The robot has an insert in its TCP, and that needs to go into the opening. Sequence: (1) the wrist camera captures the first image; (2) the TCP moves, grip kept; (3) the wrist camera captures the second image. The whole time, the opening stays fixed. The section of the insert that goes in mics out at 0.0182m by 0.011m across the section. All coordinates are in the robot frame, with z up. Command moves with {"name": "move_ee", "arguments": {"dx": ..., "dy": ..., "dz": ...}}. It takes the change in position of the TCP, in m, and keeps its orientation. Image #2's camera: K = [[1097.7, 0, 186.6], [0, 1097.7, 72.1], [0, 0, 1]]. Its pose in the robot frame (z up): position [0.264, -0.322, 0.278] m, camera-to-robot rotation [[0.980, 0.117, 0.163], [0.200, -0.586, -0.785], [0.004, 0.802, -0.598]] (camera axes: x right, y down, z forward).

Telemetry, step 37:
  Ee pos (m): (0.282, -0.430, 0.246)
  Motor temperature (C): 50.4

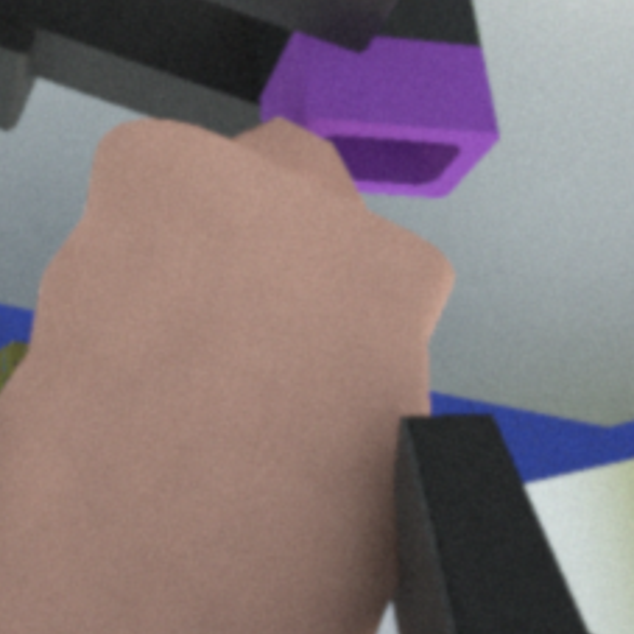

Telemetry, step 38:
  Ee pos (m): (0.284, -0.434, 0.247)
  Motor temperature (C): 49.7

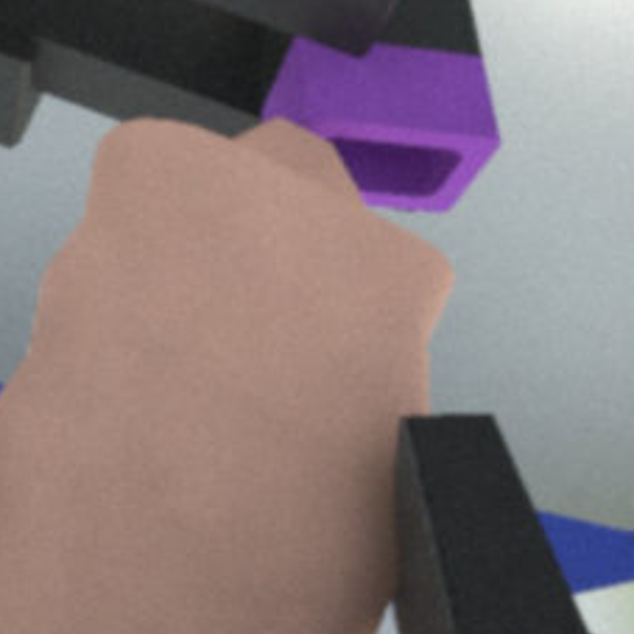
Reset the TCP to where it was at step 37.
{"name": "move_ee", "arguments": {"dx": -0.002, "dy": 0.004, "dz": -0.001}}
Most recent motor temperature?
49.7 C
